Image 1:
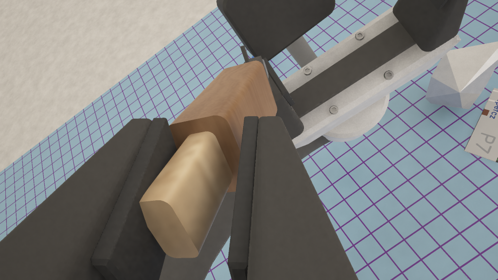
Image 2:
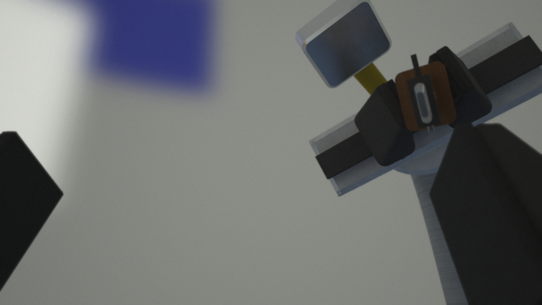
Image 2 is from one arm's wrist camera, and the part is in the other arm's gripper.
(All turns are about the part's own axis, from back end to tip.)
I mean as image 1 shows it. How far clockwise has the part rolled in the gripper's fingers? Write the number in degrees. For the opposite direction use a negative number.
-16.0
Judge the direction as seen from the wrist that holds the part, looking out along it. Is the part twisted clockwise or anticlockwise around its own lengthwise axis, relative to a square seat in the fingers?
anticlockwise
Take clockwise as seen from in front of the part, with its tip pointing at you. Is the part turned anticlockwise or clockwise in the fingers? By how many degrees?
16.0° clockwise
